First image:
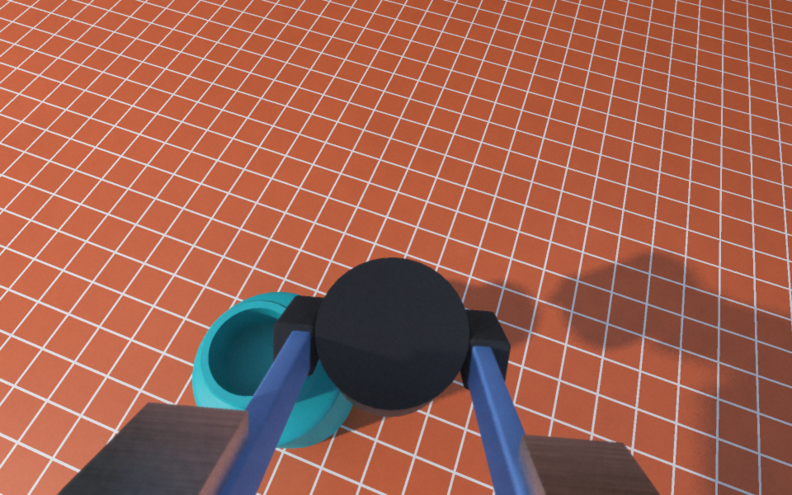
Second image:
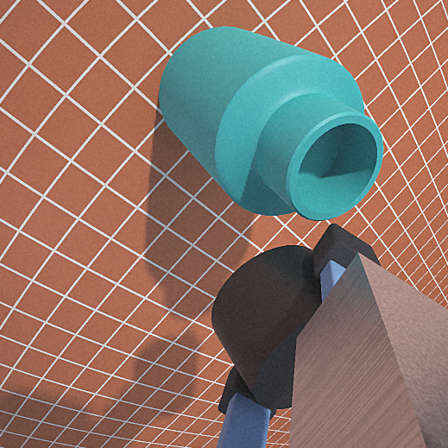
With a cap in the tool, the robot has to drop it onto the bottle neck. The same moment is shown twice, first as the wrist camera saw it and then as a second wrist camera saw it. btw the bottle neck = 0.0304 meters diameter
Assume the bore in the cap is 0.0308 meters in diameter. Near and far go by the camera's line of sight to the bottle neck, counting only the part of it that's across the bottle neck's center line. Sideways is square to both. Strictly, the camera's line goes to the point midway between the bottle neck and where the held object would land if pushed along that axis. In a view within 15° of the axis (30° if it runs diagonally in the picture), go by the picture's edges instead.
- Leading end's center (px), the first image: (390, 349)
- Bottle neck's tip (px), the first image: (253, 349)
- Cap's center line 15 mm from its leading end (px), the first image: (391, 336)
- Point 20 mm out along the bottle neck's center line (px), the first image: (229, 331)
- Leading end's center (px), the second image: (270, 299)
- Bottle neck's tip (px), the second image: (339, 169)
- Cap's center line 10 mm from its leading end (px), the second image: (289, 323)
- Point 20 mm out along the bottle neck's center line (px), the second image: (393, 209)
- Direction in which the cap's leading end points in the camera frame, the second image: [-0.52, -0.53, 0.67]
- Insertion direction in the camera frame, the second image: [-0.53, -0.53, 0.66]
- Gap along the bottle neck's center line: 2.2 mm
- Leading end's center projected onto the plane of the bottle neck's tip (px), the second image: (266, 293)
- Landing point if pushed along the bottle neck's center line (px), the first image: (390, 351)
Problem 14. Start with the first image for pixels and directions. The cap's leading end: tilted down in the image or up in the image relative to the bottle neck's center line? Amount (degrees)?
1 degree up
